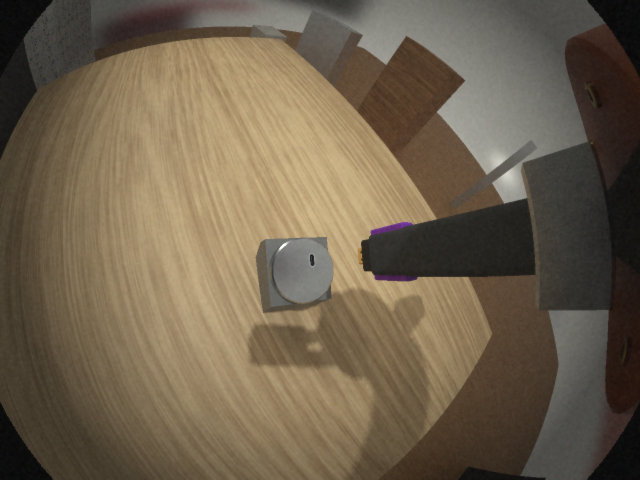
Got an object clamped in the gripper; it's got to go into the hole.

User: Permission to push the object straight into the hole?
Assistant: Yes. It's lined up and straight, so push it straight in.
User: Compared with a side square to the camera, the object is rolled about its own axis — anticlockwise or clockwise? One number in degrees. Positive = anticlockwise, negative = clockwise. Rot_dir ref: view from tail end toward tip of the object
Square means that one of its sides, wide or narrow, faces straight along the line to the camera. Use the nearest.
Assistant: 0
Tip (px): [359, 256]
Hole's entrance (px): [312, 260]
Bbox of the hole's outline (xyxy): [309, 254, 314, 266]
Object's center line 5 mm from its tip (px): [365, 255]
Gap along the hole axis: 64.2 mm
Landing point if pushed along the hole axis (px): [312, 260]
